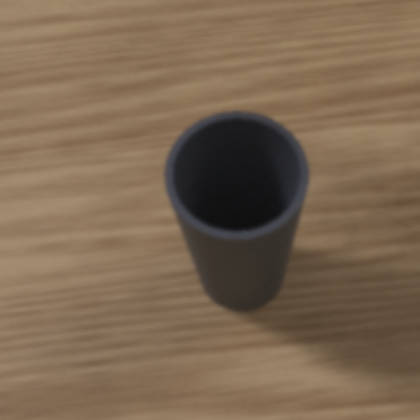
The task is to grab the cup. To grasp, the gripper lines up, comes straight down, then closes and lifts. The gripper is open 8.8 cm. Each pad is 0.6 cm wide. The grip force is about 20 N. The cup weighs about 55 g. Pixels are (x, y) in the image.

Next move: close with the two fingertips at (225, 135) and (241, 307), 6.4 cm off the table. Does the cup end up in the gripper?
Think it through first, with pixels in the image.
Way in: clear.
The fingers overlap it by 3.9 cm from their tips.
Width at the pads: 5.9 cm
Once gripped, the pads press on it about 5° from head-on.
Weight: about 55 g
Center of mass: (239, 228), 0.3 cm horizontally from the middle of where it's gripped
The pads can hold that.
Answer: Yes.
